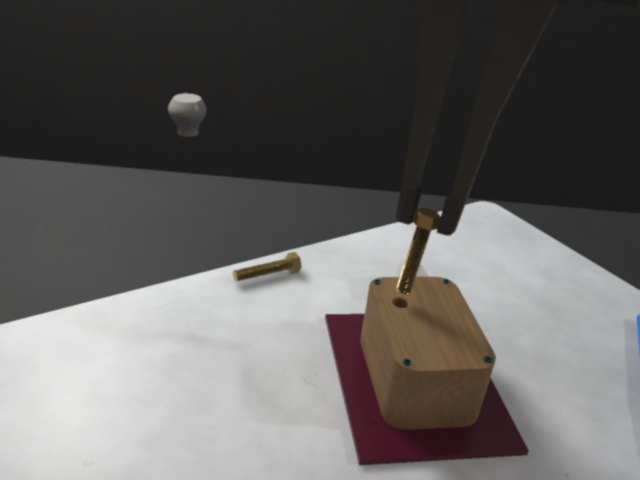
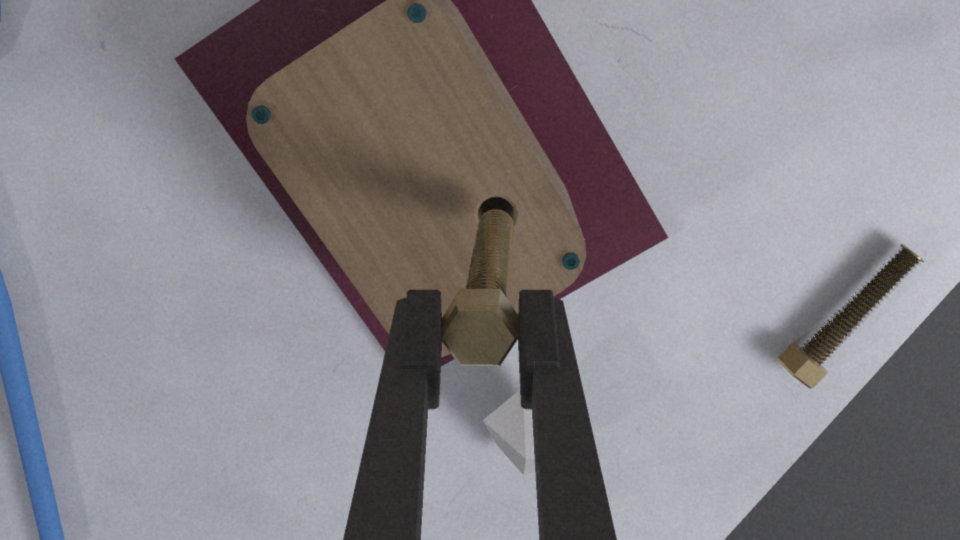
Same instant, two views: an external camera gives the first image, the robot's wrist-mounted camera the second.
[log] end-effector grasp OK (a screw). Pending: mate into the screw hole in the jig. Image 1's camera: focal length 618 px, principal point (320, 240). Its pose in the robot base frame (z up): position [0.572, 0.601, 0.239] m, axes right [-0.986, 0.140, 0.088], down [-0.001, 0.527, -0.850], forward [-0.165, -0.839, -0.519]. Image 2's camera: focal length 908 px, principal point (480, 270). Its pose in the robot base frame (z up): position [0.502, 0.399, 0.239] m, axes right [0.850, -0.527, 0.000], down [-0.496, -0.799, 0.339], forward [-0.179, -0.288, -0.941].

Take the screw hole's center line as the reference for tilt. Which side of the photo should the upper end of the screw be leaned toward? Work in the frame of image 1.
The left.
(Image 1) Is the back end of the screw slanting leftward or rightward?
It slants rightward.
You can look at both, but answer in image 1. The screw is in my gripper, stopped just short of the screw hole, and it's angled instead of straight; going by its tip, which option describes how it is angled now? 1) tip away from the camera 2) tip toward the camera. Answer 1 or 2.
2
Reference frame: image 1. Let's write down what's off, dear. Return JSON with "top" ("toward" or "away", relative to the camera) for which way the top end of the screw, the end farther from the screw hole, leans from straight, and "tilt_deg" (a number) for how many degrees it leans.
{"top": "away", "tilt_deg": 7}
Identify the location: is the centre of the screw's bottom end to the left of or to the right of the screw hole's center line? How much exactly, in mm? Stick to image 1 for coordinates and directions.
right, 0.1 mm
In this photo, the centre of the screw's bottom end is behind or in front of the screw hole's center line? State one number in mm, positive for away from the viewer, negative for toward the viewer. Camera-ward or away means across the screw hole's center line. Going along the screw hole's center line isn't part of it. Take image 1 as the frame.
0.0
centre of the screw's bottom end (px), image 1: (403, 290)
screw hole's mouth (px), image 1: (400, 302)
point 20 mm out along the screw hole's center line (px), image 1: (406, 271)
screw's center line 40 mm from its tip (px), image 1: (425, 223)
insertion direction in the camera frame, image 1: [-0.09, 0.85, 0.52]
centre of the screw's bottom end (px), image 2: (496, 225)
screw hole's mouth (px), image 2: (496, 215)
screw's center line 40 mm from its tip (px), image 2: (481, 320)
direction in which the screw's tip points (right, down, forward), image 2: [0.08, -0.47, 0.88]
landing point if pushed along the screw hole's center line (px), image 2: (495, 215)
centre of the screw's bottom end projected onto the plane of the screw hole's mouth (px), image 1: (401, 302)
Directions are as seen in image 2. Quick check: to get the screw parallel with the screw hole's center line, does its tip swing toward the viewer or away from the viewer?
away
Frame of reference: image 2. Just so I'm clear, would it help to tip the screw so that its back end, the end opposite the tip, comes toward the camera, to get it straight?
Yes
